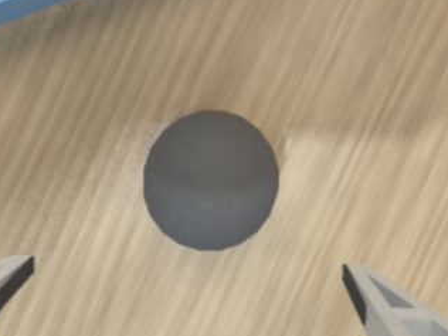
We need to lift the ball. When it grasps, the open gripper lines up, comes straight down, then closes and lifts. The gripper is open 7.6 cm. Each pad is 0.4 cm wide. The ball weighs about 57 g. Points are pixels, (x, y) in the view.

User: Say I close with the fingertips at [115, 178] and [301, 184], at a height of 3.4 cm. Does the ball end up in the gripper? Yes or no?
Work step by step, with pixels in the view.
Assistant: Way in: clear.
The fingers overlap it by 2.3 cm from their tips.
Width at the pads: 5.4 cm
Once gripped, the pads press on it about 10° from head-on.
Weight: about 57 g
Center of mass: [211, 177], 0.2 cm horizontally from the middle of where it's gripped
The pads can hold that.
Answer: Yes
